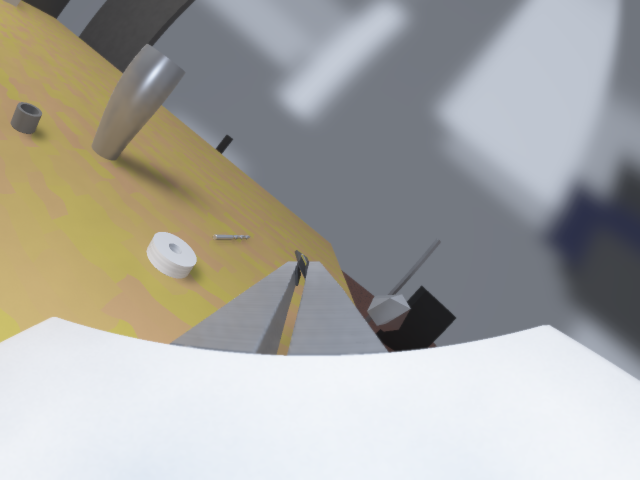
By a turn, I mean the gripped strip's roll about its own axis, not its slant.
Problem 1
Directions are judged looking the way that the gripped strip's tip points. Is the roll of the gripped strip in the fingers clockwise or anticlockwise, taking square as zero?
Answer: Anticlockwise

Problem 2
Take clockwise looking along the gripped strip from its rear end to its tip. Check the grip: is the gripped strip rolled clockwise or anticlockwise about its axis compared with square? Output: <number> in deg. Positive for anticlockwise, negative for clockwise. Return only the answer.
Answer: 23

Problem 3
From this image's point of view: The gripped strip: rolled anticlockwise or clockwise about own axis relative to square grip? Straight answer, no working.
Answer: Anticlockwise

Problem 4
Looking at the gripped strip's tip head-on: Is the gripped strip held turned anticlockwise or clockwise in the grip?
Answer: Clockwise
